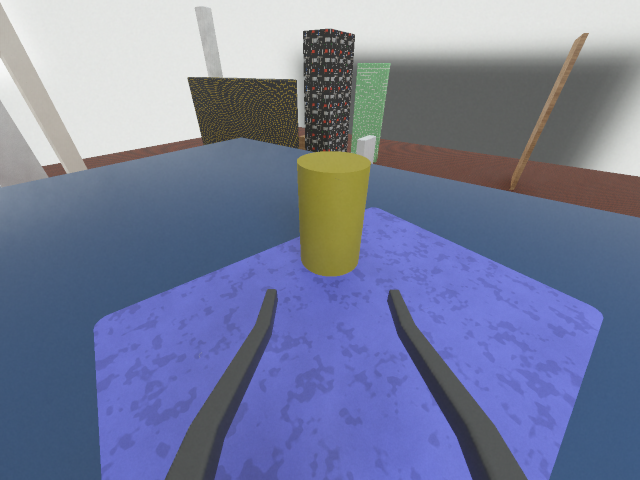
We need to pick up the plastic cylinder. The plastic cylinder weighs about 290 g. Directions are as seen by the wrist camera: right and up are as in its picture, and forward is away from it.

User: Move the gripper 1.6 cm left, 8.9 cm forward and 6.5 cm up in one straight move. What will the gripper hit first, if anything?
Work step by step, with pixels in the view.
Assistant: Path of the gripper's tip: (332, 295) to (311, 207)
Height above the table: 5.2 cm to 5.6 cm
After 8.2 cm, a finger hits the plastic cylinder at (354, 228).
Answer: The plastic cylinder
